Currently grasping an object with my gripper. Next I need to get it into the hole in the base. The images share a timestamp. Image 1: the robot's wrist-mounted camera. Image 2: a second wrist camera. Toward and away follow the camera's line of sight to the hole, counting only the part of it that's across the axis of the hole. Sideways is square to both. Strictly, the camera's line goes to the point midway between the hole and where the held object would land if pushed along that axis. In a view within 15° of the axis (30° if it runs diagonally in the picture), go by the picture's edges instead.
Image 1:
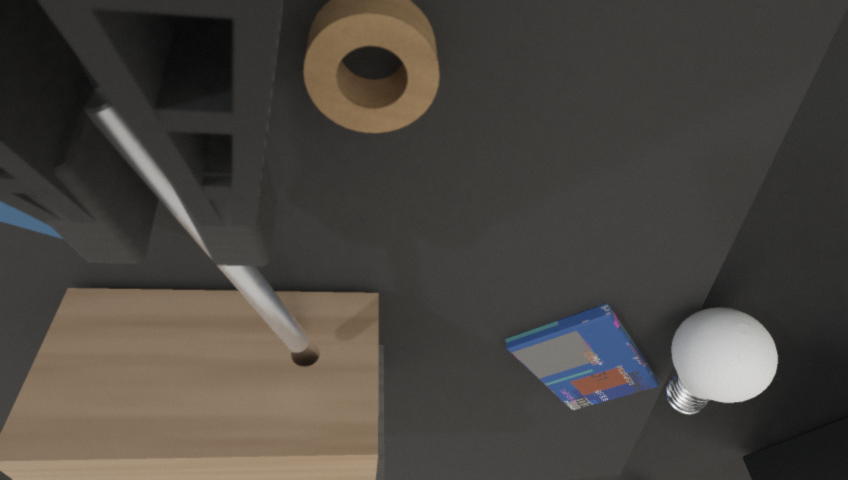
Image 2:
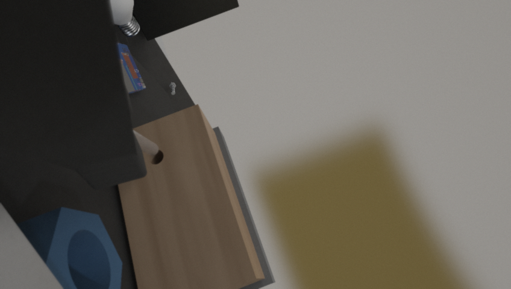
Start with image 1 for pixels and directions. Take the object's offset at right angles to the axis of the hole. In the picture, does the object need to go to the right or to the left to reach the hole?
It needs to go to the right.

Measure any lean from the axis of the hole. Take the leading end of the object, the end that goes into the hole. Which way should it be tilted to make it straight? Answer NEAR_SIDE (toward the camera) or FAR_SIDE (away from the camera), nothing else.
NEAR_SIDE

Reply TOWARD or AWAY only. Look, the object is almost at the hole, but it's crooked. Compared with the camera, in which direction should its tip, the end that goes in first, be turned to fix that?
TOWARD

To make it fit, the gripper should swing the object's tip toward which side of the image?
Left

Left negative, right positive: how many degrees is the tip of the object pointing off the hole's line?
16°

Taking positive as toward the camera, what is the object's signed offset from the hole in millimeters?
+2 mm

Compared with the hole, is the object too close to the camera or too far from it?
Too close
